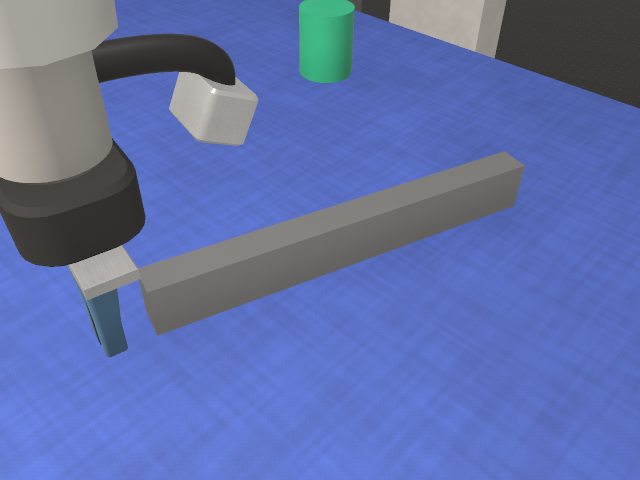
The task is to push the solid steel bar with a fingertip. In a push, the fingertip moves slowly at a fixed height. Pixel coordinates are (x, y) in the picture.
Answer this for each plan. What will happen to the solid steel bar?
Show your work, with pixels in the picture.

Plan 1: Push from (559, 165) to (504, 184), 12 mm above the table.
Center of mass: (350, 233)
The line of the push goes through the center of mass.
That leaves almost no lever to turn it.
Answer: It slides along with almost no turn.
